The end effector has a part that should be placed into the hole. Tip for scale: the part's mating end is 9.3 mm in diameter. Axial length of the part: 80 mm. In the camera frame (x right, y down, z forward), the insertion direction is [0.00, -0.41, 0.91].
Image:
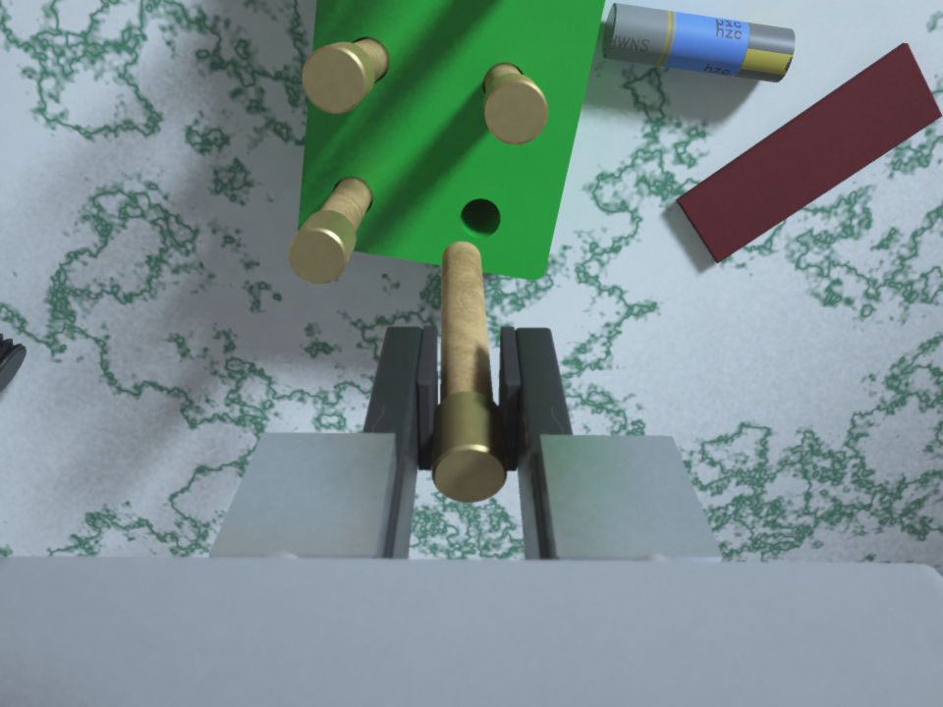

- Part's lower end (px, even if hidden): (461, 257)
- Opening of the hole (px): (480, 218)
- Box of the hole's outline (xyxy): [460, 198, 500, 238]
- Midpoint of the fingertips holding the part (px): (468, 367)
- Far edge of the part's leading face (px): (461, 271)
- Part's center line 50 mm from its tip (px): (465, 370)
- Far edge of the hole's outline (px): (480, 238)
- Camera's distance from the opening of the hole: 20.7 cm
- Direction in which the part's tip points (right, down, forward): [-0.03, -0.52, 0.85]
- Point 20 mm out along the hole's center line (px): (481, 239)
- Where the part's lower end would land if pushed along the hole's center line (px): (461, 235)
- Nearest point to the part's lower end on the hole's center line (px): (481, 239)
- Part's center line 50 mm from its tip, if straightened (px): (459, 339)
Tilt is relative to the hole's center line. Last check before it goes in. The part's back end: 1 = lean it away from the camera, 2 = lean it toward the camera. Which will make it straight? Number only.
2
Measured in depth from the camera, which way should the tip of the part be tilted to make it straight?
Away from the camera
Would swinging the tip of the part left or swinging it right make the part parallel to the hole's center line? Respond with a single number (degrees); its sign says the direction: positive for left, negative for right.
-1
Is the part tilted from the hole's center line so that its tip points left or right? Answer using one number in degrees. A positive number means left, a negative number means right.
1
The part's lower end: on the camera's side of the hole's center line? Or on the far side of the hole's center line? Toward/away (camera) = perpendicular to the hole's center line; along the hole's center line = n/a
Far side
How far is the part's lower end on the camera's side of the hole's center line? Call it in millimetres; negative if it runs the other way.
-4.3
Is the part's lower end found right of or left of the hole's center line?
Left
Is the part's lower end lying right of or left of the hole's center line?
Left
